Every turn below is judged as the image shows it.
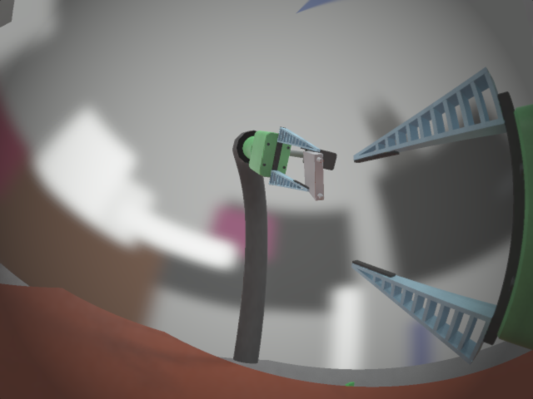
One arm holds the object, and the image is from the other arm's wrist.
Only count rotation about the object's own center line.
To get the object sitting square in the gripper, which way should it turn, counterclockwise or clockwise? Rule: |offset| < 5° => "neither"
clockwise
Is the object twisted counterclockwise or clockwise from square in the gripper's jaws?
counterclockwise
